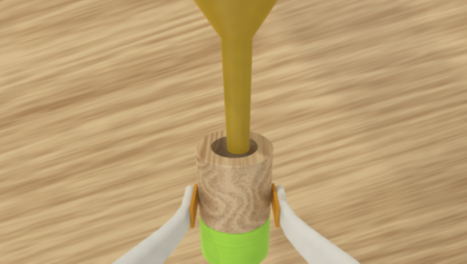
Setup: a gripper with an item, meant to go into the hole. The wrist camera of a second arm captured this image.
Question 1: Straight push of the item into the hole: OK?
Yes. It's lined up and straight, so push it straight in.
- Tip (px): x=238, y=148
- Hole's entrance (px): x=234, y=146
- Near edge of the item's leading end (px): x=238, y=154
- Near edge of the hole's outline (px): x=234, y=158
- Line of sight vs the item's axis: 61 degrees
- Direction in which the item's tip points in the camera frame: [0.01, 0.90, 0.44]
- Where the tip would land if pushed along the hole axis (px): x=238, y=149
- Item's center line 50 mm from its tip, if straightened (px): x=238, y=35
